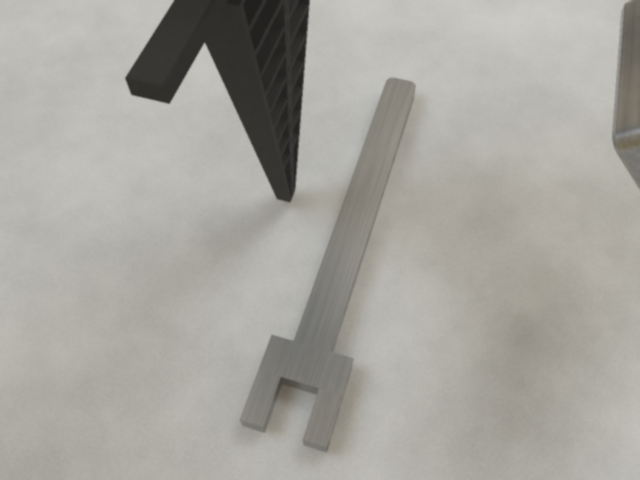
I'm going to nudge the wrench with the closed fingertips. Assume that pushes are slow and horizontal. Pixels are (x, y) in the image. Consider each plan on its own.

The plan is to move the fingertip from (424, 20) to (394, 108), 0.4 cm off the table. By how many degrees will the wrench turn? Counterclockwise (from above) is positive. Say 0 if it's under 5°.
0

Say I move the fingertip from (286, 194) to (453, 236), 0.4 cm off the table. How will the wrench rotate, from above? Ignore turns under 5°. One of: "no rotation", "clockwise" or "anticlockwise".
clockwise

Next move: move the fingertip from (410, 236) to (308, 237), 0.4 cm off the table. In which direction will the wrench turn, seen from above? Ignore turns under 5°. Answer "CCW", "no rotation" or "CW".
CCW

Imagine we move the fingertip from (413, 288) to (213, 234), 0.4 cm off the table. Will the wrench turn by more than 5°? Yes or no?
Yes

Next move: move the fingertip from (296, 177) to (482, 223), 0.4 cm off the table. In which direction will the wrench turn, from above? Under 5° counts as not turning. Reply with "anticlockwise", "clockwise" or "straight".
clockwise

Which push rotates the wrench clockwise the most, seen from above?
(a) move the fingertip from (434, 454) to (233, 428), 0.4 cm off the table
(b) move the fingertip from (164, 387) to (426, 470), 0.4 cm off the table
(a)
